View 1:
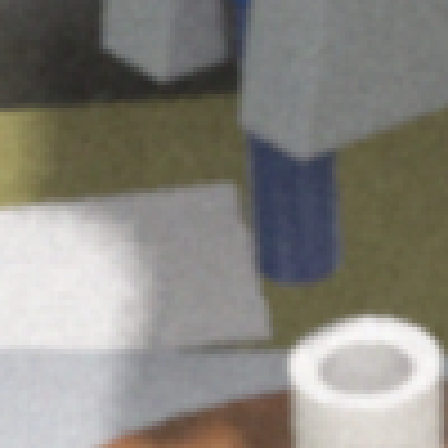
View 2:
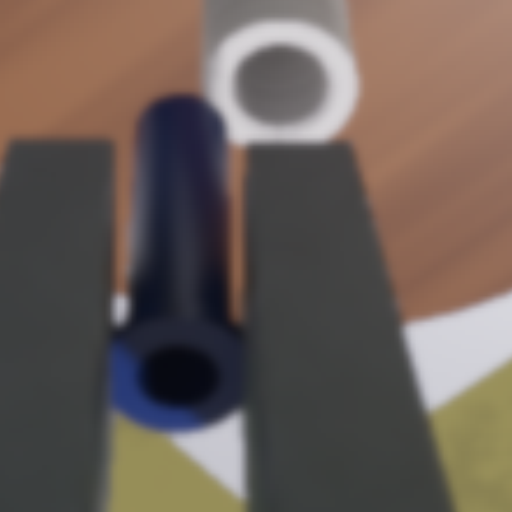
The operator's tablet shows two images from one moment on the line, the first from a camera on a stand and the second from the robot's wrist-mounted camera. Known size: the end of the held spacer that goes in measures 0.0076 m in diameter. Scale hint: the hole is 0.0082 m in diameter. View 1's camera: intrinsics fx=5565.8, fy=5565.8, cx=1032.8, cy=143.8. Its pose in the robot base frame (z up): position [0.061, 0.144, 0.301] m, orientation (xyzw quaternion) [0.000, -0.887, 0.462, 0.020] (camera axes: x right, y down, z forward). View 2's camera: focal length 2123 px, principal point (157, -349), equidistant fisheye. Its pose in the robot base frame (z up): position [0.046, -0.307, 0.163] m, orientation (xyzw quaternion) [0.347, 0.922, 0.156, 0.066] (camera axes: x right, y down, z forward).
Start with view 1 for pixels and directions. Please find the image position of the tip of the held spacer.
(297, 258)
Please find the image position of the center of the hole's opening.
(365, 363)
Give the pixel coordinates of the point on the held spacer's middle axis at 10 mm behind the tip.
(292, 162)
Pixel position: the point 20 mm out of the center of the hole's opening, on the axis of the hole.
(357, 170)
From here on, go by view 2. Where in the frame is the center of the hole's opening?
(279, 88)
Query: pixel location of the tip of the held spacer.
(182, 133)
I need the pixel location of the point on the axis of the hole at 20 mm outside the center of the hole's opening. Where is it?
(289, 228)
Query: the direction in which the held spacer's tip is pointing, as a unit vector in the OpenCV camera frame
[0.02, -0.33, 0.94]
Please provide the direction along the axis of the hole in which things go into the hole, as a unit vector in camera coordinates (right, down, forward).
[0.01, -0.33, 0.94]
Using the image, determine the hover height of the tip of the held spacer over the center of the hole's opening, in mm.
7.0
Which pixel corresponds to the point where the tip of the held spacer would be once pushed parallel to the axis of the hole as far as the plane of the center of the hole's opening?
(182, 87)
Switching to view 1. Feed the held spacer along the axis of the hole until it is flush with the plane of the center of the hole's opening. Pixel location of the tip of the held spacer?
(300, 324)
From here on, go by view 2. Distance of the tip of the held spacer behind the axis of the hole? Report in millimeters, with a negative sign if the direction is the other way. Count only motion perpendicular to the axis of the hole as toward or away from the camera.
-0.4
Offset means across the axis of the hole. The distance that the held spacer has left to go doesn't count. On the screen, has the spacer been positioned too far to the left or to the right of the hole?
It has been positioned too far to the left.
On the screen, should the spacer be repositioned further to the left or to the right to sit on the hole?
It should be repositioned further to the right.
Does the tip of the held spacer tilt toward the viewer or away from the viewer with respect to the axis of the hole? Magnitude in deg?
0°
